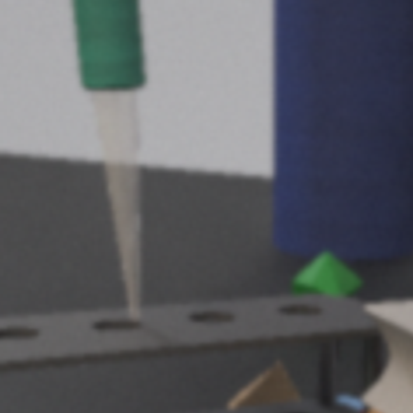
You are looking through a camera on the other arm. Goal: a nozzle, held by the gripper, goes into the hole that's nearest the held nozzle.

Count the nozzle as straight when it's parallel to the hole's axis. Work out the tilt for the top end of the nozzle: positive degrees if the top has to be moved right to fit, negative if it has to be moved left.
+4°

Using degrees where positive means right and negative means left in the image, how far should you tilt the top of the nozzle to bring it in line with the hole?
4°

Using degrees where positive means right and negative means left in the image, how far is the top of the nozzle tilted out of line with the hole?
-4°

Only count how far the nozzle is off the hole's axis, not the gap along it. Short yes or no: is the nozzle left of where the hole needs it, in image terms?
No
